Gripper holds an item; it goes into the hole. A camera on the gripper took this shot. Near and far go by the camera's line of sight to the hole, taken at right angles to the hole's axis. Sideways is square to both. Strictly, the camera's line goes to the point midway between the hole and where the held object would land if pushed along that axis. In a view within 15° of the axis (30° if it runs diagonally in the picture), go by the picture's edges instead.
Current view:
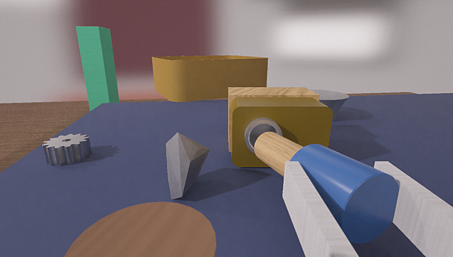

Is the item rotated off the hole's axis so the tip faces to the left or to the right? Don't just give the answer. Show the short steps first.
Tip at (266, 145)
50 mm back along its center line: (314, 174)
If it were straight, that would be at (281, 182)
The difference has a component of 33.5 px to the right
At about 1.97 px/mm, that's 33.5 / 1.97 = 17.0 mm
Its back end leans asin(17.0 / 50) = 20° that way, so its tip points to the left
=> left
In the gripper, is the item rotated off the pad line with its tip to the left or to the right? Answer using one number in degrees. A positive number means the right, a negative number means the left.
-20
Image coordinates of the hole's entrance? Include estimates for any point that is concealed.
(263, 137)
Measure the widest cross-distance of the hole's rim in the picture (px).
29
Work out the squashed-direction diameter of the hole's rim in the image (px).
27
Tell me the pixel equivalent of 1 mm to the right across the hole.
1.4
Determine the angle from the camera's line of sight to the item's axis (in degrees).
35
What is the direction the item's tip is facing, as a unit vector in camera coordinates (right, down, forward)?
[-0.35, -0.24, 0.91]
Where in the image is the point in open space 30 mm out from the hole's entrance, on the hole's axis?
(270, 154)
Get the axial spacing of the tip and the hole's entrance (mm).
11.3
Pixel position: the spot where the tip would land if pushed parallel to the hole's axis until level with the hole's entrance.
(263, 139)
